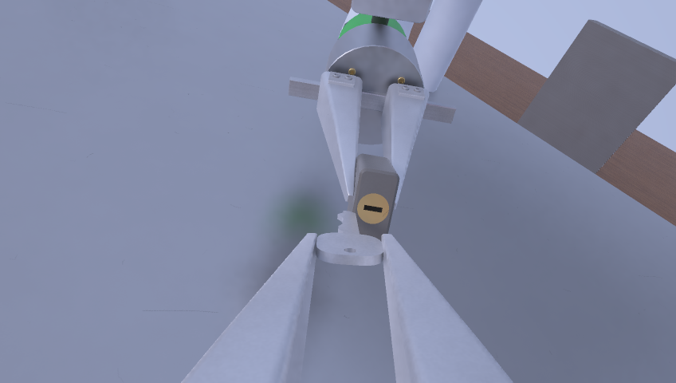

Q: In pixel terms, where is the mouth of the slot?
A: (373, 208)
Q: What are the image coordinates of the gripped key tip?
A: (345, 213)
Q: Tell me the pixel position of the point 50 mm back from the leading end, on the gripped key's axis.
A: (350, 254)
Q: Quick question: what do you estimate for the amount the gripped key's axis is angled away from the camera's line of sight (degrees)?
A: 14.9°
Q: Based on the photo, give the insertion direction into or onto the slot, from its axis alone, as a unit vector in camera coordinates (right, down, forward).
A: [0.01, -0.26, 0.97]
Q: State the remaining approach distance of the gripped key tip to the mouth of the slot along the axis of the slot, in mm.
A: 5.0 mm
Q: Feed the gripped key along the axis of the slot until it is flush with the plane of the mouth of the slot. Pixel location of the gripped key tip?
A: (345, 209)
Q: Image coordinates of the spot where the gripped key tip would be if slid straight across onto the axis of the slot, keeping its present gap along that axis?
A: (373, 212)
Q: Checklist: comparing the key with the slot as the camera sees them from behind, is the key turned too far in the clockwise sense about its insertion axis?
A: No
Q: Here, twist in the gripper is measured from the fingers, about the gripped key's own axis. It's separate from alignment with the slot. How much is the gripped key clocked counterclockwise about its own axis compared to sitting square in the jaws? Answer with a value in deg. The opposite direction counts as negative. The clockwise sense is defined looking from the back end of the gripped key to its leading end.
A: -4.0
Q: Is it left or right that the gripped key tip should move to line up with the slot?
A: Right
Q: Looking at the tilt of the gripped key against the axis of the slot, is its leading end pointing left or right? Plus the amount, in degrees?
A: Left, 1.4°
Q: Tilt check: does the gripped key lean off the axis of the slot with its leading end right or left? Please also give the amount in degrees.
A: Left, 1.4°
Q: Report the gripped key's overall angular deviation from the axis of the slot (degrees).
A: 3.2°
